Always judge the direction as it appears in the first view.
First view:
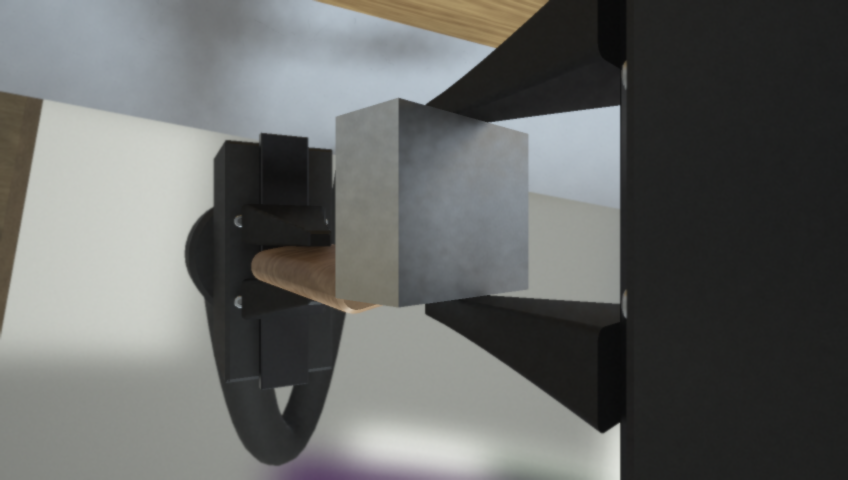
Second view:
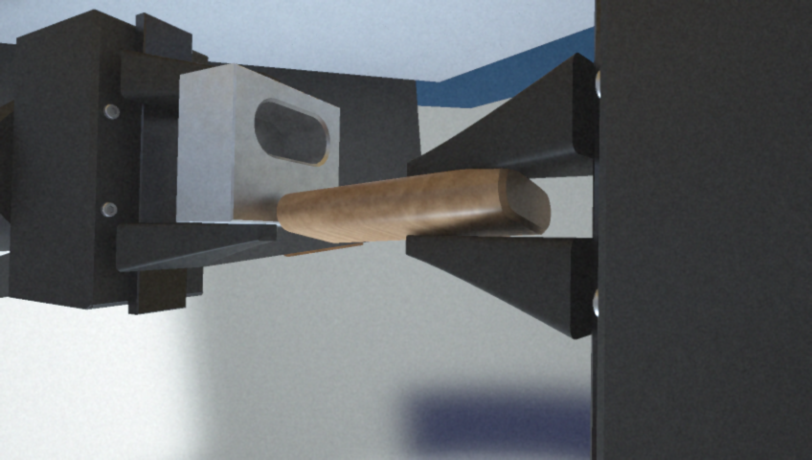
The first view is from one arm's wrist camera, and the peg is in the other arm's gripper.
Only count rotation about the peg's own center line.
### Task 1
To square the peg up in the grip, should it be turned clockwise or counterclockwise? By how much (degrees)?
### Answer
clockwise, 11 degrees
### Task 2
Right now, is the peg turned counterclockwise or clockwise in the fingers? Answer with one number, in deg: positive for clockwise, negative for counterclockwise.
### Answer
-11
